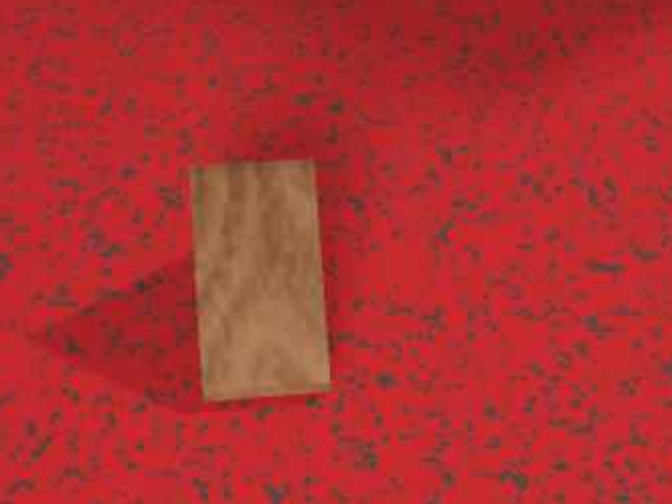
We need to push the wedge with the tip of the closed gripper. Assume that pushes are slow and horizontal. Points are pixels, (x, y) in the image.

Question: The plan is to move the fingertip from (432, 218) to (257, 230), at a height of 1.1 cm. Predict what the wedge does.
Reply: It slides, and turns counterclockwise by about 45° (seen from above).
